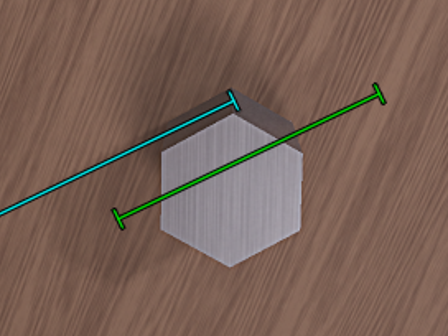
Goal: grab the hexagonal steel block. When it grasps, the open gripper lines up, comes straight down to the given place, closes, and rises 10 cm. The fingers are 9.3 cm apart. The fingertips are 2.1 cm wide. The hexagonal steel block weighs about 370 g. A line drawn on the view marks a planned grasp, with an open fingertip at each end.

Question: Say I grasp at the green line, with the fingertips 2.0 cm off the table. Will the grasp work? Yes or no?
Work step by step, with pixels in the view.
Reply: Open fingertips: (118, 218) and (379, 93)
Way in: clear.
The fingers overlap it by 0.8 cm from their tips.
Width at the pads: 4.9 cm
Once gripped, the pads press on it head-on.
Weight: about 370 g
Center of mass: (230, 173), 0.4 cm horizontally from the middle of where it's gripped
The pads can hold that.
Answer: Yes
